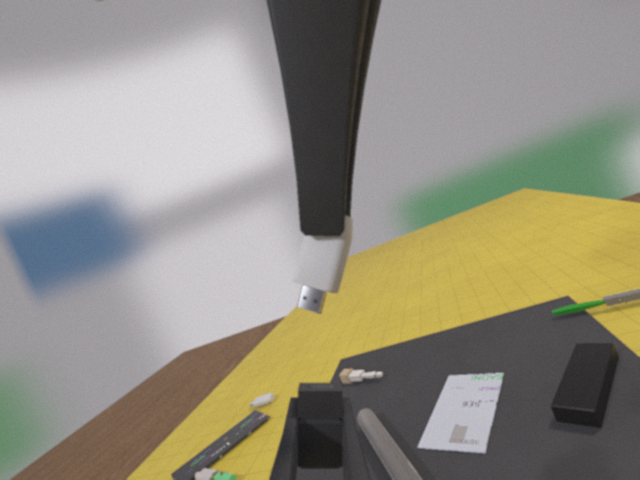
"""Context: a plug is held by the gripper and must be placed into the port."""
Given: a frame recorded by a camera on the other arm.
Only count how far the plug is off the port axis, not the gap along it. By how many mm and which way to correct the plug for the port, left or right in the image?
3.5 mm right
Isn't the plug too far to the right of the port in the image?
No
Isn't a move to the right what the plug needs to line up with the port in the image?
Yes
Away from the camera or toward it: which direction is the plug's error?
Toward the camera.
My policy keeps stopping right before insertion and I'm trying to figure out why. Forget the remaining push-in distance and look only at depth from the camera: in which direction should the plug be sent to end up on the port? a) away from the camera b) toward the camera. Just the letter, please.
a
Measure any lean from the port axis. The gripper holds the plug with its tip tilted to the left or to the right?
The tip is tilted to the left.
